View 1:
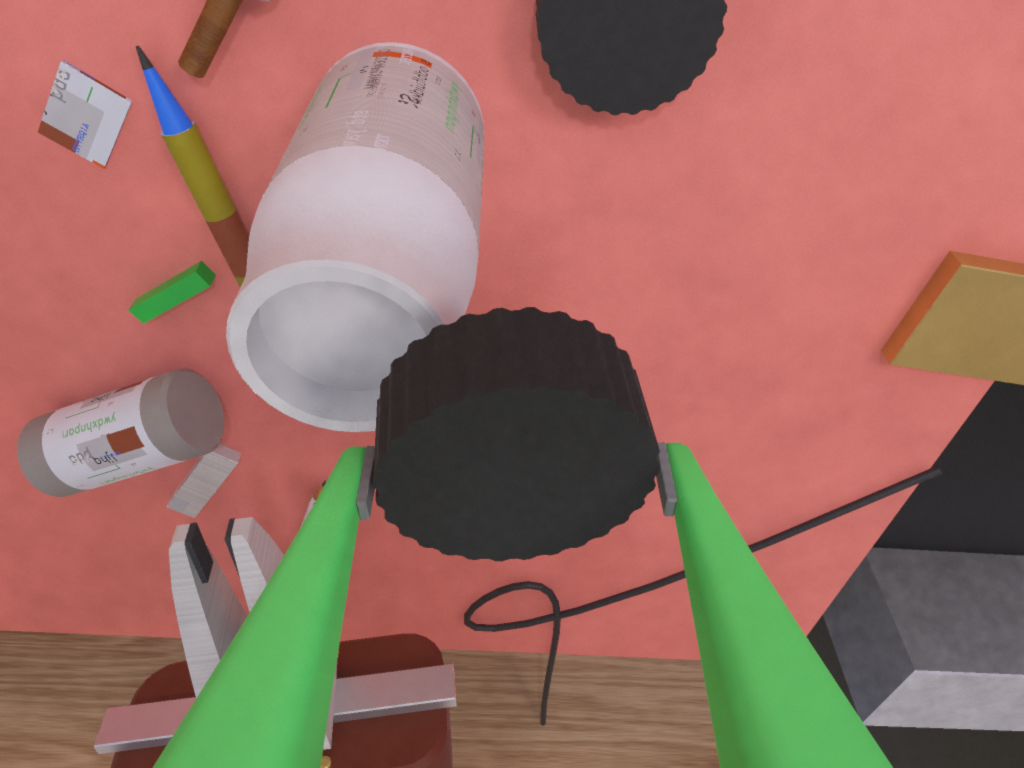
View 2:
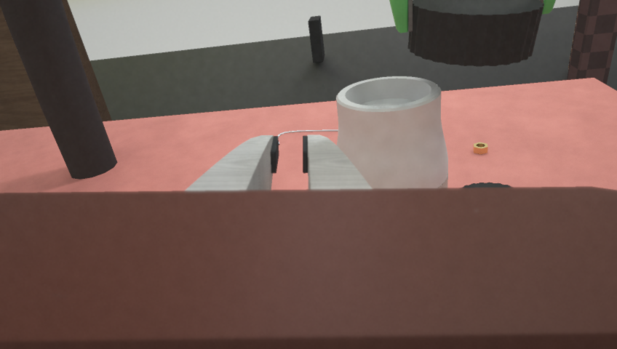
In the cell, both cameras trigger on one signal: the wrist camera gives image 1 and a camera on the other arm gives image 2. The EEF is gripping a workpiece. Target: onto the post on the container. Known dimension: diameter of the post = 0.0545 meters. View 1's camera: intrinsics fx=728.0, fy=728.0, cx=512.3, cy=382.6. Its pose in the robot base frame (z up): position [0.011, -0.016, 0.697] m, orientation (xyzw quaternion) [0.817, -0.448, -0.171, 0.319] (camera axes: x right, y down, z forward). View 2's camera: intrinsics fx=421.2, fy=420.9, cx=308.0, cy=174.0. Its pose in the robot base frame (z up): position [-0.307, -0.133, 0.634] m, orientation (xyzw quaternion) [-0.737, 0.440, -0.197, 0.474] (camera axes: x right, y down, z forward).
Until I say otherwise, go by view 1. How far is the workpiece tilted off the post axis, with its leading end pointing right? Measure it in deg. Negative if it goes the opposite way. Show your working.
Leading end at [509, 407]
20 mm back along its center line: [517, 478]
If it were straight, that would be at [509, 475]
The difference has a component of 9.3 px right
At about 4.8 px/mm, that's 9.3 / 4.8 = 1.9 mm
Its back end leans asin(1.9 / 20) = 5° that way, so its leading end points left
Answer: -5
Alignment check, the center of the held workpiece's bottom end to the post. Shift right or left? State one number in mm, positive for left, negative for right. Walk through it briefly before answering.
Leading end at [509, 407], post at [340, 357]
Gap along the axis ≈ 17.2 mm
Pushed straight on, it lands at [509, 358]
Its miss has a component of 166.8 px right
Scale that way ≈ 4.14 px/mm
Offset = 166.8 / 4.14 = 40.3 mm
Answer: 40.3
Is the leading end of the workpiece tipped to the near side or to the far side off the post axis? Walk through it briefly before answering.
Leading end at [509, 407]
20 mm back along its center line: [517, 478]
If it were straight, that would be at [509, 475]
The difference has a component of 2.7 px to the far side
At about 3.22 px/mm, that's 2.7 / 3.22 = 0.8 mm
Its back end leans asin(0.8 / 20) = 2° that way, so its leading end points to the near side
Answer: near side
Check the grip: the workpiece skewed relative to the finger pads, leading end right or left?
left
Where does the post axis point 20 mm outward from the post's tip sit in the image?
[325, 415]
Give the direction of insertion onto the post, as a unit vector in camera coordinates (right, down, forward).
[-0.01, -0.68, 0.74]
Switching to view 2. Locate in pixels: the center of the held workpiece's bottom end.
[467, 48]
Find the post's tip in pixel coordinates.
[387, 91]
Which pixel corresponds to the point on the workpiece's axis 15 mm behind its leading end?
[472, 17]
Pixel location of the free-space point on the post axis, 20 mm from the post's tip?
[385, 52]
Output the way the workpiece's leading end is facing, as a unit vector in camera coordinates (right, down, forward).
[0.04, 0.85, 0.53]
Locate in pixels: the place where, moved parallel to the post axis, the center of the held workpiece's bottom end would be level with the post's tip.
[466, 81]
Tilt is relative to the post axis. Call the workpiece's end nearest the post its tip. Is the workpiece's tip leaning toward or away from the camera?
It's leaning away from the camera.
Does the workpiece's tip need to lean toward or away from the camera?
It needs to lean toward the camera.
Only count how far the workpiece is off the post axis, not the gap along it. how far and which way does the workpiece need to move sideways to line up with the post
39.7 mm left
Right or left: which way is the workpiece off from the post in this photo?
It's off to the right.
